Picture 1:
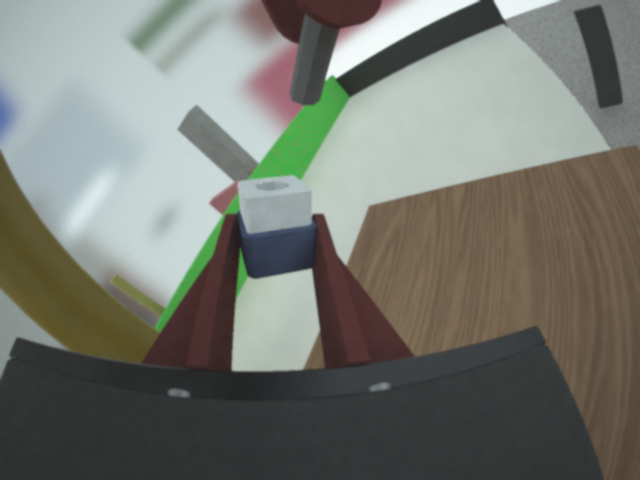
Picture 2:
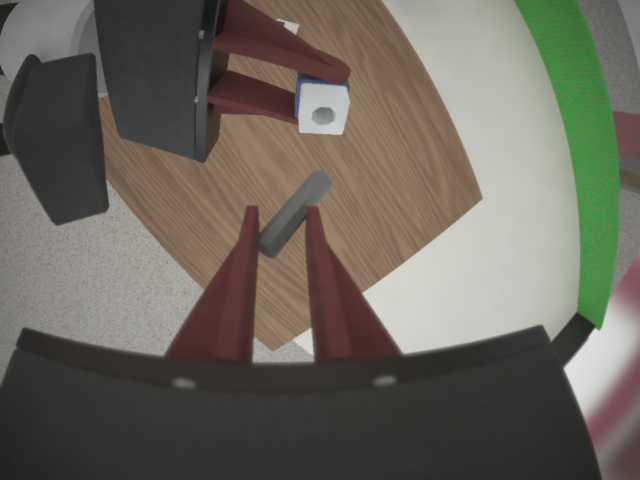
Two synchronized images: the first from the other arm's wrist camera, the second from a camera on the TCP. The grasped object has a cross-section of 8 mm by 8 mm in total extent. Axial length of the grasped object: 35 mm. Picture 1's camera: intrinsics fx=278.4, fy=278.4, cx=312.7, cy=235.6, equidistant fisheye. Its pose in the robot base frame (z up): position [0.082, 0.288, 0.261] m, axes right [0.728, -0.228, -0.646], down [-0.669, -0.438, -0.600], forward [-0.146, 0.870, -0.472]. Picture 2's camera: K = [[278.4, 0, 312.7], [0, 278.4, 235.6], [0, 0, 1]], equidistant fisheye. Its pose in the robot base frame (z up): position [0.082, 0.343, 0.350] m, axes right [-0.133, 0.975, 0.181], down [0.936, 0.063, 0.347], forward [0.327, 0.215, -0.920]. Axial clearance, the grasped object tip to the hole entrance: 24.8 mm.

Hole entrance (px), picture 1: x=272, y=185
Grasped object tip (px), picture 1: x=304, y=98
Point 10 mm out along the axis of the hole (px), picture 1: x=270, y=151
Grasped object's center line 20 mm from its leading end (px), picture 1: x=319, y=32
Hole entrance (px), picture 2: x=323, y=116
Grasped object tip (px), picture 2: x=322, y=178
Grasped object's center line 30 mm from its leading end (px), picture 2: x=272, y=238
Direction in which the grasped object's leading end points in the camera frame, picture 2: [0.53, -0.72, 0.45]
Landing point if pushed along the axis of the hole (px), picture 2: x=318, y=134
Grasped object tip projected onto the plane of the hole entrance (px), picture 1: x=304, y=182

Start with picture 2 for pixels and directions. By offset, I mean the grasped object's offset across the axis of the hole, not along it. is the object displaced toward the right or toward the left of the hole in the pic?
toward the left

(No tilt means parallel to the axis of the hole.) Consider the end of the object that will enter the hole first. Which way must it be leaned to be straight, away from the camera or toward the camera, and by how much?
Toward the camera, 8°

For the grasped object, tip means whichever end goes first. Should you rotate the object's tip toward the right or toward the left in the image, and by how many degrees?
Toward the left, 34°

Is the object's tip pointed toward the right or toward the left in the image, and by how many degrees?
Toward the right, 34°

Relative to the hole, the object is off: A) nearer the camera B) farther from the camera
B

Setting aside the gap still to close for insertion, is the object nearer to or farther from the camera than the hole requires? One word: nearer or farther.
farther

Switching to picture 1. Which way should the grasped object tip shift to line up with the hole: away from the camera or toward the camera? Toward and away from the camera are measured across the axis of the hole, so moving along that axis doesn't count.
Toward

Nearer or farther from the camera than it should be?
farther

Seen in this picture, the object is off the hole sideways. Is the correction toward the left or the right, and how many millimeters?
Toward the left, 9 mm

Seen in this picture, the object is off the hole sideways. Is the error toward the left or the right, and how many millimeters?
Toward the right, 9 mm
